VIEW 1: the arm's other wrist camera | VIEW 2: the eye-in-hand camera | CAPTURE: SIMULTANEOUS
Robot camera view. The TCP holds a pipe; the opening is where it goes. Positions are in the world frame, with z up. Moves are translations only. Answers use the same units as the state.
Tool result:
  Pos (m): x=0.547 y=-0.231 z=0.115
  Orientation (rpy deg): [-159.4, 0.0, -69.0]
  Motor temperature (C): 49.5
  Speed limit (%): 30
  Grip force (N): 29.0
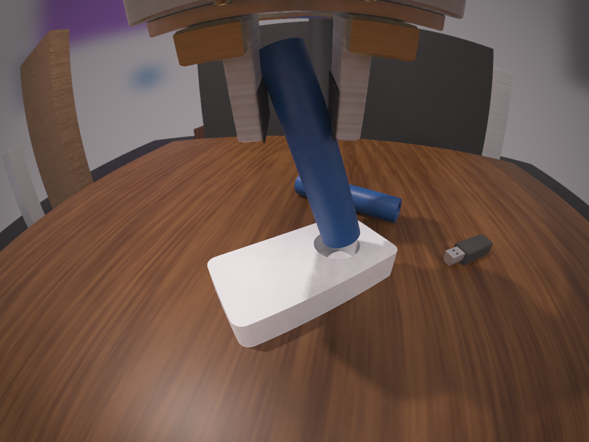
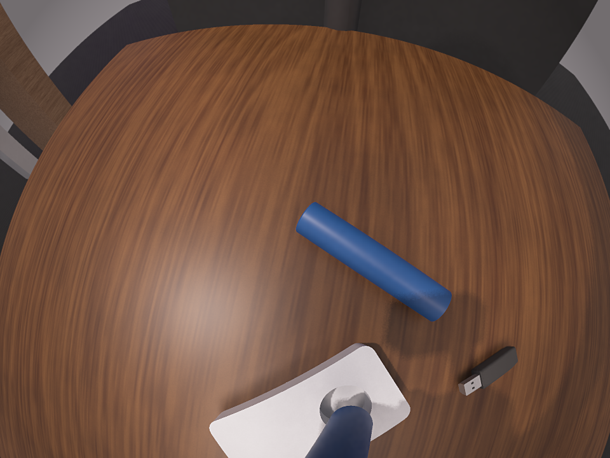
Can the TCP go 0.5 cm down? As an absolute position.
x=0.547 y=-0.231 z=0.110
